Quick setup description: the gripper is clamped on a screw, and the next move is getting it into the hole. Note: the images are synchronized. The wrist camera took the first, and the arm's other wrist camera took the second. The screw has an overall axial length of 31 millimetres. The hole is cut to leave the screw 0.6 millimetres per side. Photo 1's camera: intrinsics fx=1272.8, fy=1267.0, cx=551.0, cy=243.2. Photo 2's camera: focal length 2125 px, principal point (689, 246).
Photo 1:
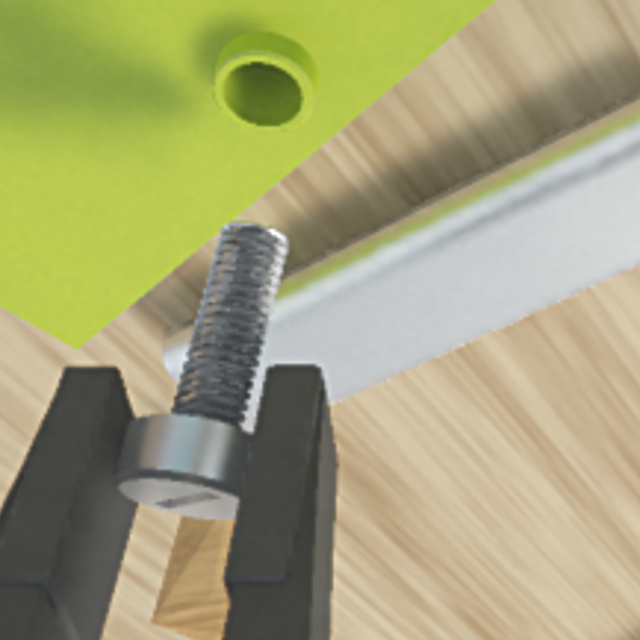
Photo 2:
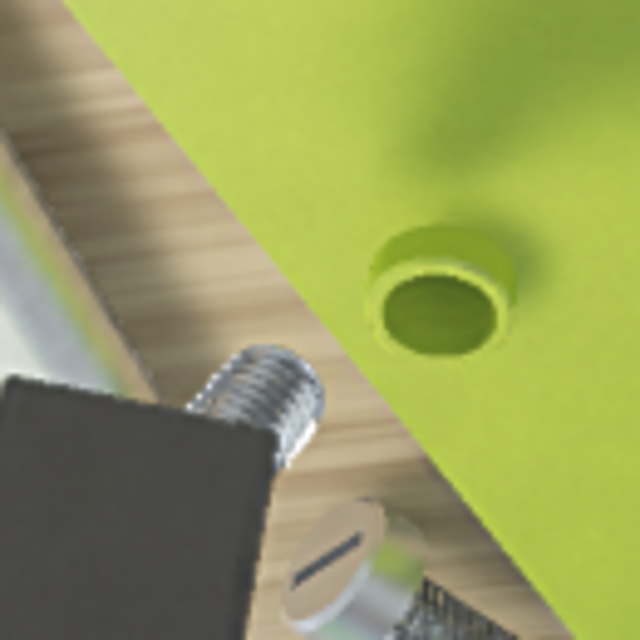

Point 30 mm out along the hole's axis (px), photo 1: (215, 274)
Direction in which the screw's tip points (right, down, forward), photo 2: [0.27, -0.46, 0.85]

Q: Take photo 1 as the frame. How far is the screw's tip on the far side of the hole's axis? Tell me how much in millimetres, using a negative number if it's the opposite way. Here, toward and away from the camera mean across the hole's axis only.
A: 10.9

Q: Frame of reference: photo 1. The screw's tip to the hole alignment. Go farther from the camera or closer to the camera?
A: Closer
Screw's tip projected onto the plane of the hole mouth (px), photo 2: (299, 277)
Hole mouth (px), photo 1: (262, 95)
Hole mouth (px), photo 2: (439, 316)
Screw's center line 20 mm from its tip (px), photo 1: (212, 399)
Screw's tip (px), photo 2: (278, 387)
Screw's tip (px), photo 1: (255, 236)
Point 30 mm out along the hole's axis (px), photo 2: (404, 620)
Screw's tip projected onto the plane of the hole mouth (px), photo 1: (270, 171)

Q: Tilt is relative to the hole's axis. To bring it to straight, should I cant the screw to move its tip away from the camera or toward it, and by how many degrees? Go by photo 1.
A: Tip away from the camera, 21°

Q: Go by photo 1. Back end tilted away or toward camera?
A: away

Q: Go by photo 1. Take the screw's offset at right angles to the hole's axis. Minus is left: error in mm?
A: 3.0 mm
